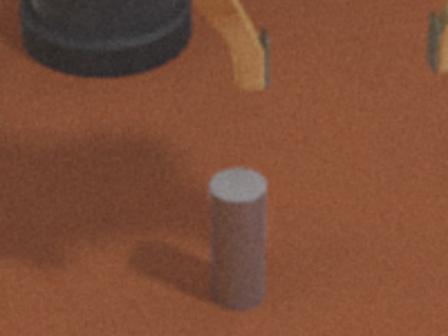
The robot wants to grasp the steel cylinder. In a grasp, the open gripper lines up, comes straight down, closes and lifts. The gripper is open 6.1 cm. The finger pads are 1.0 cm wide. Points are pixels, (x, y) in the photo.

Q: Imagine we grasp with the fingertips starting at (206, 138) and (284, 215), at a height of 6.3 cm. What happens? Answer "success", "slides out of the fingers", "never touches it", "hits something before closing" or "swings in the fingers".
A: never touches it
